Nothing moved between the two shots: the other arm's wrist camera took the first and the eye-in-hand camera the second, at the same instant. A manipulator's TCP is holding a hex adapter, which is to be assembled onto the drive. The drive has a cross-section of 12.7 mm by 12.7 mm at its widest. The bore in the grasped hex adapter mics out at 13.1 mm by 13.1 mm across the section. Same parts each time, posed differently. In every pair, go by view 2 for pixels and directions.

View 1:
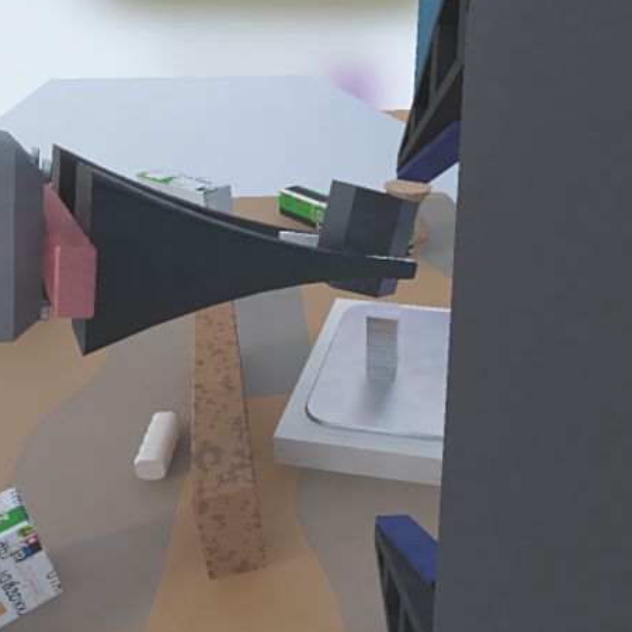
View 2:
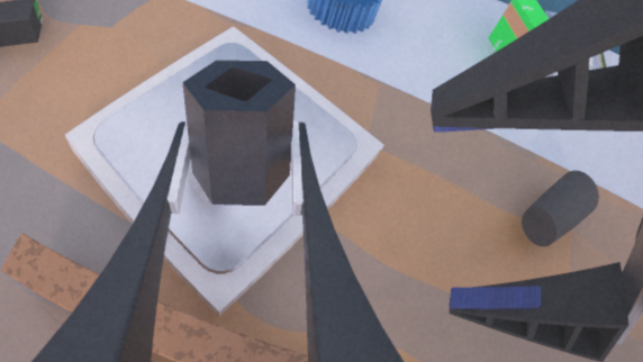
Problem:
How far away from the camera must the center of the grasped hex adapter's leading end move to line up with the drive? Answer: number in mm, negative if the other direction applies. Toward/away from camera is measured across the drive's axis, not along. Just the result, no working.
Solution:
22.6
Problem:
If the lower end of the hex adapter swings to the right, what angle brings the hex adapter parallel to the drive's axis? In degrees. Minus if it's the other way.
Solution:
-6
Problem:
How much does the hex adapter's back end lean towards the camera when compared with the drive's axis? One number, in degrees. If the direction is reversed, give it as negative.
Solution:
-20
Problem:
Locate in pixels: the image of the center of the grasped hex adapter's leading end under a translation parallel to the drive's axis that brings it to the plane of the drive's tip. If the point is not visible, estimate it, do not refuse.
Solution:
[236, 204]

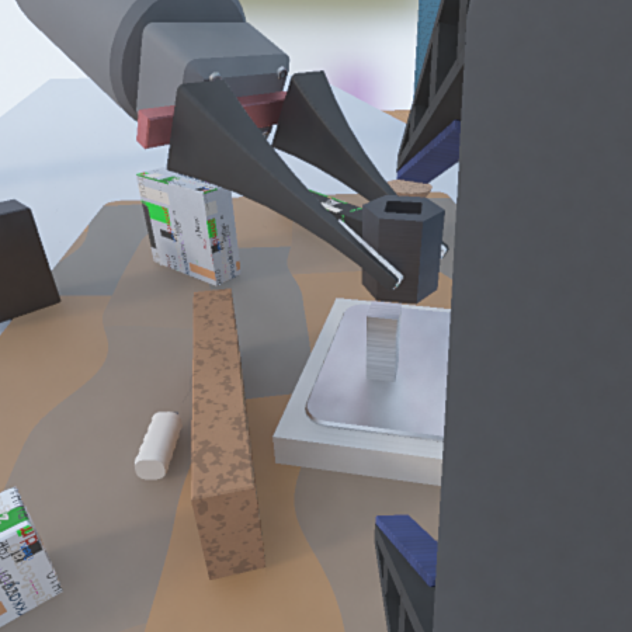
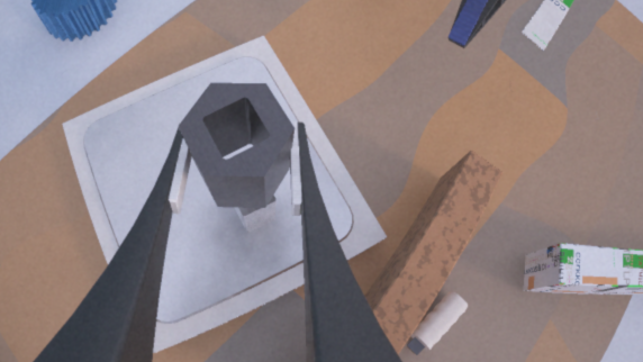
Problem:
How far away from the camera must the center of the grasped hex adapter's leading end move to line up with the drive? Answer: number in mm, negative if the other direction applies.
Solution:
-5.1
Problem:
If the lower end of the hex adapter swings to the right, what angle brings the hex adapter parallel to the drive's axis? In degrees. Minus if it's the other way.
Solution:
0
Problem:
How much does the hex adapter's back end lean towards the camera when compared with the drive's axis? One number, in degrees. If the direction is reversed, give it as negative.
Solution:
0
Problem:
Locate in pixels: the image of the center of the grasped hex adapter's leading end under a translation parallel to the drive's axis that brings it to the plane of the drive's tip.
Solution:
[244, 179]

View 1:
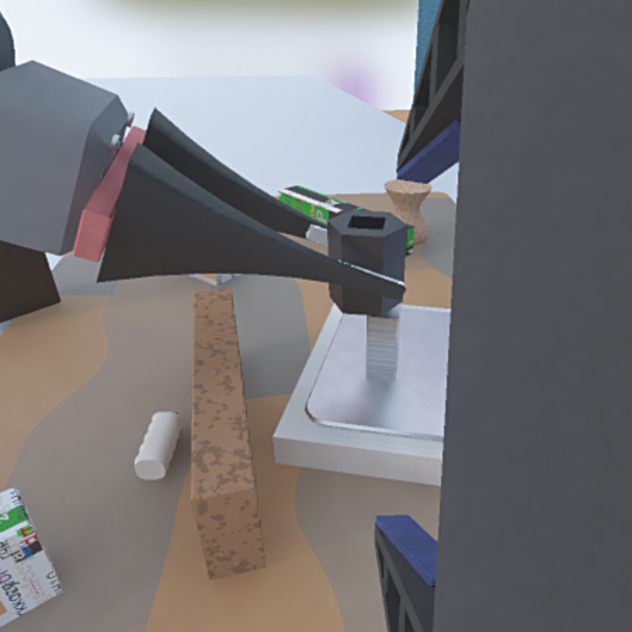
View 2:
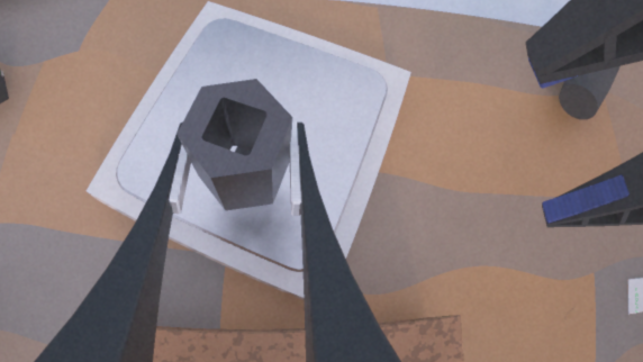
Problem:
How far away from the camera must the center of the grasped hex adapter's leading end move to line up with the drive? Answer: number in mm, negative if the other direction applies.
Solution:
6.4
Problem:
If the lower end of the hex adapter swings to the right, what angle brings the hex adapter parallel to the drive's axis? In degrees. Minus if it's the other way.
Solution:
0
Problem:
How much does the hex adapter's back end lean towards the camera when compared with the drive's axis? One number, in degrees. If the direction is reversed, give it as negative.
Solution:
0
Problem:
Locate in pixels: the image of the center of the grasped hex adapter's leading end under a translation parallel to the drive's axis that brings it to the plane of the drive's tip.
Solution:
[244, 173]

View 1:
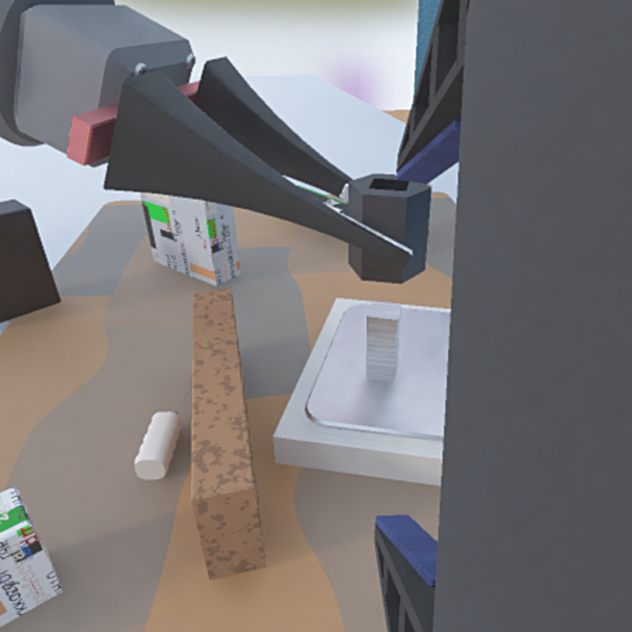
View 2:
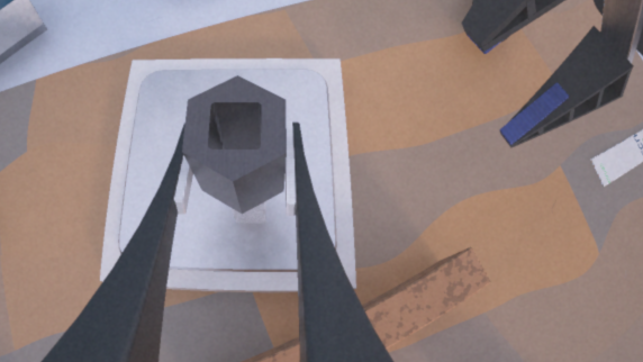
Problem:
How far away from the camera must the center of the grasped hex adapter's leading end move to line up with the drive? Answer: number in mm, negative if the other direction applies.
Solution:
0.0
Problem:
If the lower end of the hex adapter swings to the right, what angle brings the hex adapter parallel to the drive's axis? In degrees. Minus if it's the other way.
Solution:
0
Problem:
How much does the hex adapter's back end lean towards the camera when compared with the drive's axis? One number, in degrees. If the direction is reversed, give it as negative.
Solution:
0
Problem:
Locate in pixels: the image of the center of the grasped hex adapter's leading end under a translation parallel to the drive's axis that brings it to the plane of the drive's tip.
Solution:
[246, 187]
